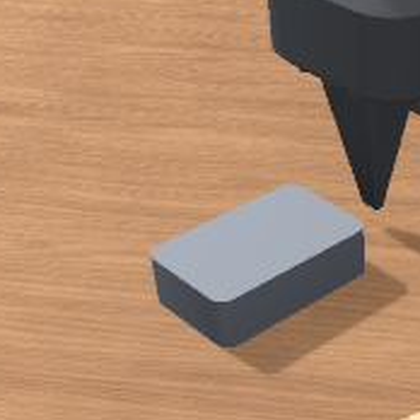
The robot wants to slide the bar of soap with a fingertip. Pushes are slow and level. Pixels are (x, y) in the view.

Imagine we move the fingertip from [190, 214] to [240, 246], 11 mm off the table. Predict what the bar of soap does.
It slides along with almost no turn.

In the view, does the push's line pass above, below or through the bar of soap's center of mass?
Through it

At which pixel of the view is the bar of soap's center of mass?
[261, 261]

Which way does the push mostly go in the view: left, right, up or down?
right
